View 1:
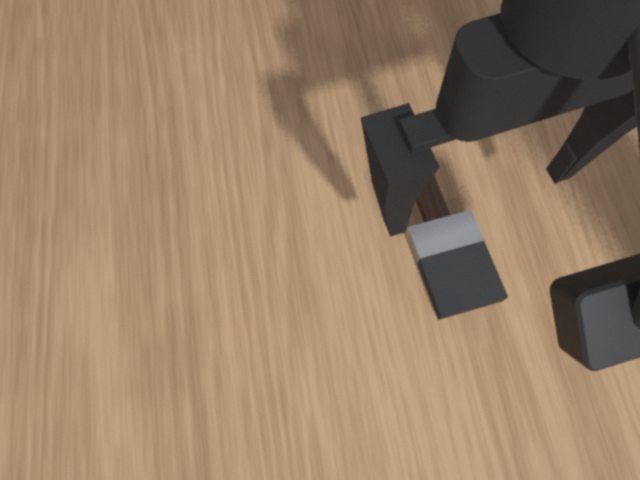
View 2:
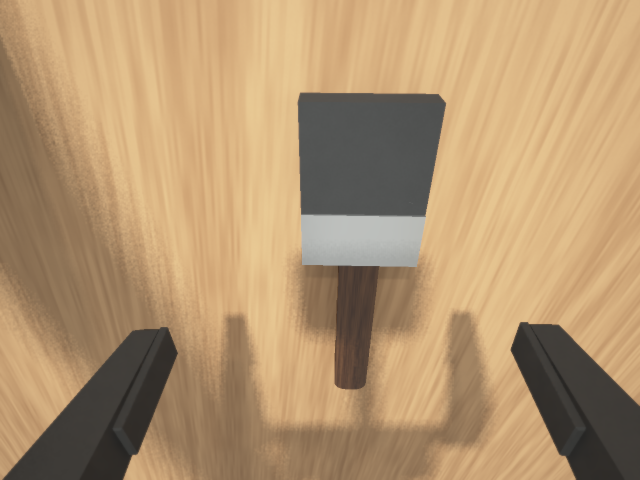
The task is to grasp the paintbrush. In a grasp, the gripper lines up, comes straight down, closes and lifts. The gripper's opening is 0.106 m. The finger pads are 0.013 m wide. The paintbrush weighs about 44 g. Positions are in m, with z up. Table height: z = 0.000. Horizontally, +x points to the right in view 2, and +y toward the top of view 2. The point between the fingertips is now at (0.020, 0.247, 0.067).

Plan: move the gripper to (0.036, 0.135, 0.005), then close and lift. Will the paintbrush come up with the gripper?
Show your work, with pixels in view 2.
Open fingertips: (272, 384) and (448, 383)
Their height above the table: 0.005 m
Way in: clear.
The fingers overlap it by 0.007 m from their tips.
They only catch its edge, so the first finger pushes it aside.
Answer: No.
